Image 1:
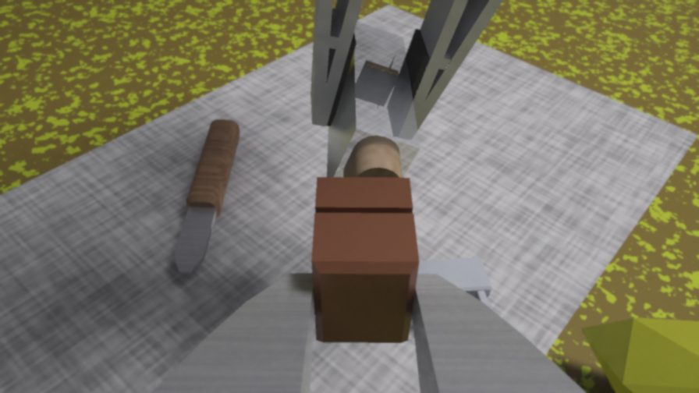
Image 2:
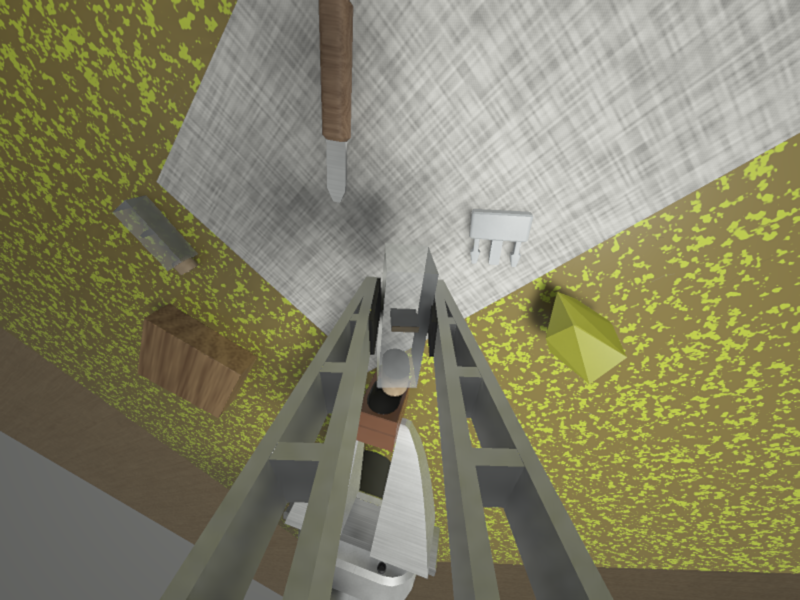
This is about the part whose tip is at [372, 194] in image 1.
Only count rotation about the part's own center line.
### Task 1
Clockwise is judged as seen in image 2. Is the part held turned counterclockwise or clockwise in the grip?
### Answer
Counterclockwise
